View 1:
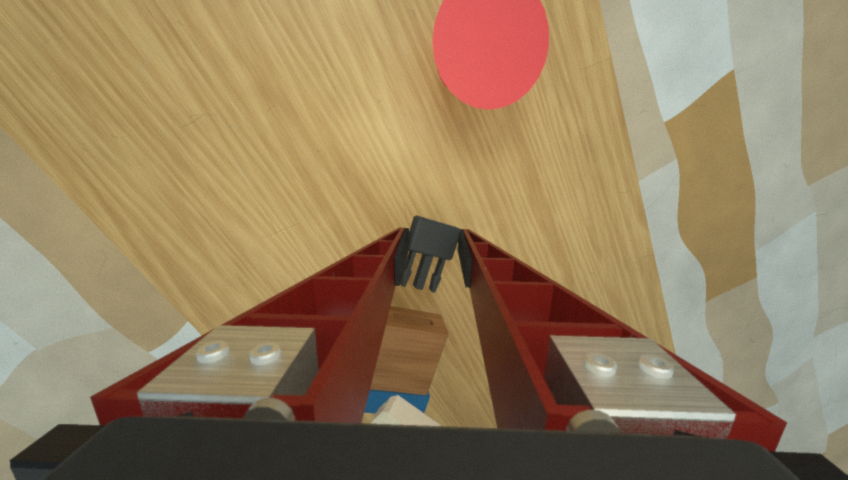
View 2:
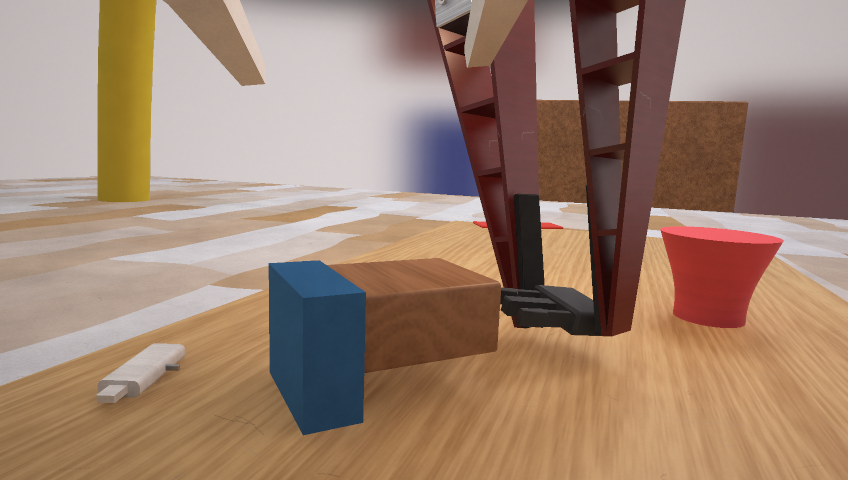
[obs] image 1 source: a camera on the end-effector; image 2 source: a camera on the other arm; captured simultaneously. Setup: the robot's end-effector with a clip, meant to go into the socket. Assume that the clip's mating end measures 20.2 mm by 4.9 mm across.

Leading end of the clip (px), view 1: (417, 287)
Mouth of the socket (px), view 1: (413, 319)
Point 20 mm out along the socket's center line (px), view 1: (424, 283)
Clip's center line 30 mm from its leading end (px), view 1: (435, 230)
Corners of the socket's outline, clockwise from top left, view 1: (392, 312), (431, 319), (433, 325), (393, 318)
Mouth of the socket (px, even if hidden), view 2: (464, 300)
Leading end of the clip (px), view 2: (504, 305)
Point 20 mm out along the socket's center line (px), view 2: (521, 294)
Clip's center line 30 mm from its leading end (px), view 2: (581, 310)
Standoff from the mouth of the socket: 15.5 mm
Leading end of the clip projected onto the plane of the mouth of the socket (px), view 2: (460, 310)
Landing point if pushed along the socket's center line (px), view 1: (409, 314)

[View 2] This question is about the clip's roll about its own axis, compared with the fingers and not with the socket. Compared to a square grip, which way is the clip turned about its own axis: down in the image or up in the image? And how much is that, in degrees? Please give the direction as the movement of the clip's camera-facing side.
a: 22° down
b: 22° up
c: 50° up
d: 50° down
a

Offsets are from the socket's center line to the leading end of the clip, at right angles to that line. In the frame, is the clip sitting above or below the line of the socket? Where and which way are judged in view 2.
Below

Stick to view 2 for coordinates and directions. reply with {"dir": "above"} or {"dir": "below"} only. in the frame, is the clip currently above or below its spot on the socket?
{"dir": "below"}

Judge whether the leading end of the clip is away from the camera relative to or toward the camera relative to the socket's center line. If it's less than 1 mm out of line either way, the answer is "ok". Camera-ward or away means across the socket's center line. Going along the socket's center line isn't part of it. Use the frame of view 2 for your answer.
Away

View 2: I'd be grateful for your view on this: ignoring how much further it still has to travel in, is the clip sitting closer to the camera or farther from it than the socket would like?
farther

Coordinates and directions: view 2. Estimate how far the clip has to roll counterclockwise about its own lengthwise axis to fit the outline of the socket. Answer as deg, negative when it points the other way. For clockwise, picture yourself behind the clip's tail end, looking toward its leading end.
-8

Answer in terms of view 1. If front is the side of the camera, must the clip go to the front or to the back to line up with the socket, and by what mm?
To the front, 2.8 mm.
